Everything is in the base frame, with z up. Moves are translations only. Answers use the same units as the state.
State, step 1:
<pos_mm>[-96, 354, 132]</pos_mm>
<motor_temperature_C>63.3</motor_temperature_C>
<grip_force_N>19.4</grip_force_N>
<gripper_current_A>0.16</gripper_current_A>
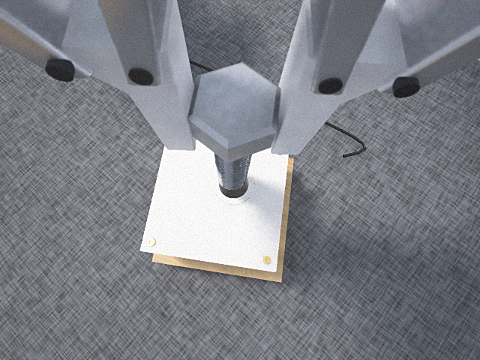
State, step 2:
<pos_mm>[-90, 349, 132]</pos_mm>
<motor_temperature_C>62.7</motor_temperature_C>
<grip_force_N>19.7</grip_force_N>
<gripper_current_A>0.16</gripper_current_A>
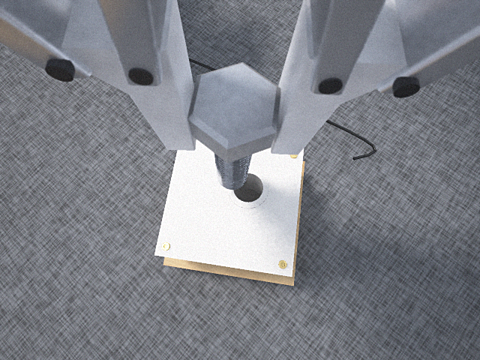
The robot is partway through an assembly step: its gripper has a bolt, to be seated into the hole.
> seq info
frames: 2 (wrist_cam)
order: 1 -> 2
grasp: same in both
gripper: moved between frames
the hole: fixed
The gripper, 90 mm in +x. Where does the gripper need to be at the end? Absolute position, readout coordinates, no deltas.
[0, 349, 132]
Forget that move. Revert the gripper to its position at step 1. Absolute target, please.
[-96, 354, 132]
